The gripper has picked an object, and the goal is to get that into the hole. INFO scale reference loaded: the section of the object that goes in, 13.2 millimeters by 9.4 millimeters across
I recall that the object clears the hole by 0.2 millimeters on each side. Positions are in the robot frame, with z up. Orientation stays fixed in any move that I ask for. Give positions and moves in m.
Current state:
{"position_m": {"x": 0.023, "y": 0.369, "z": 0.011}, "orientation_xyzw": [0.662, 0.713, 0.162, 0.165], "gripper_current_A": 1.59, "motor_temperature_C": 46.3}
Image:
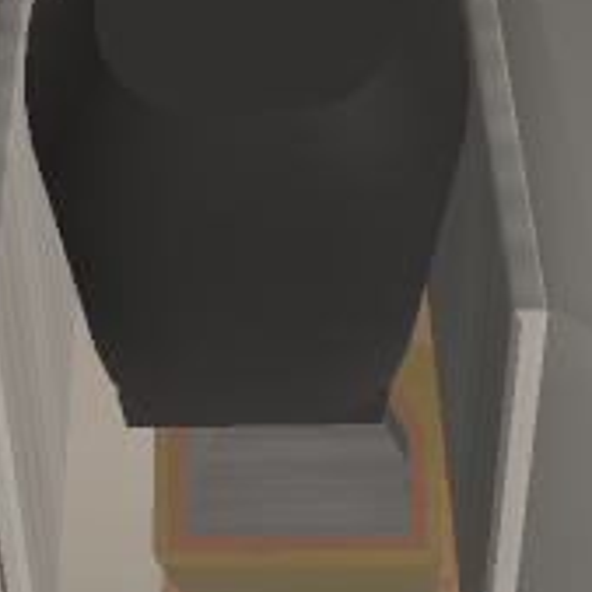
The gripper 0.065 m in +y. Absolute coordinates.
{"x": 0.023, "y": 0.434, "z": 0.011}
